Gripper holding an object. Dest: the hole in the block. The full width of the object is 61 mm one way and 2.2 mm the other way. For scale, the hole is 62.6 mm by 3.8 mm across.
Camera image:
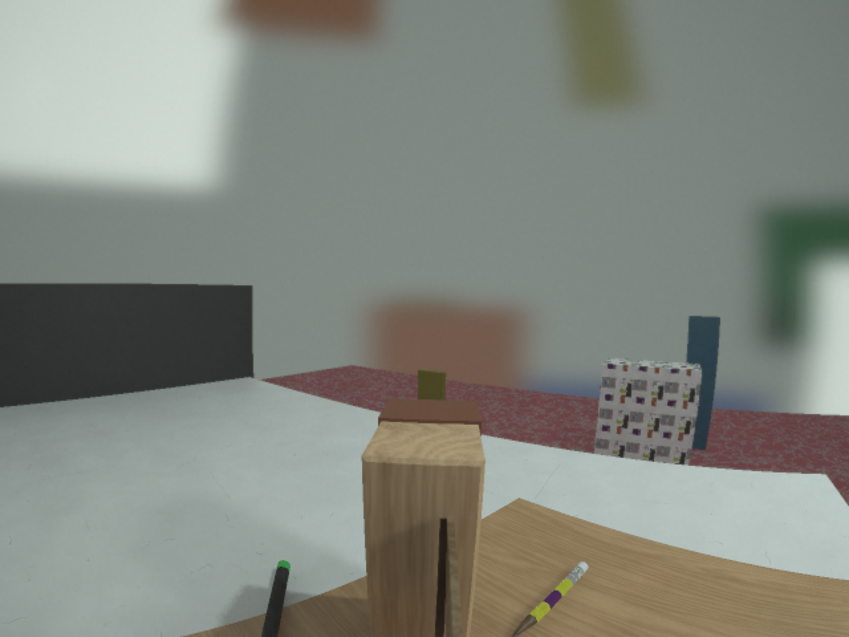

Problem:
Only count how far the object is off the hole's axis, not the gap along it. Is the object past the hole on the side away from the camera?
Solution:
No

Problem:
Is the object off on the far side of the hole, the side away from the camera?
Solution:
No

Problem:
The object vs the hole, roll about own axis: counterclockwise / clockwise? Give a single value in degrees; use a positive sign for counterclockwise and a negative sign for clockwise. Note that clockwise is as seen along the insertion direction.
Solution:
+2

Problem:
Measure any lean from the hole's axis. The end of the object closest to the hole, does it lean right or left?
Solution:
It leans left.
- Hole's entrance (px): (442, 585)
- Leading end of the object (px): (449, 581)
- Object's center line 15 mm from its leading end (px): (450, 607)
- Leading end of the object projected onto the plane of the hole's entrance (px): (449, 577)
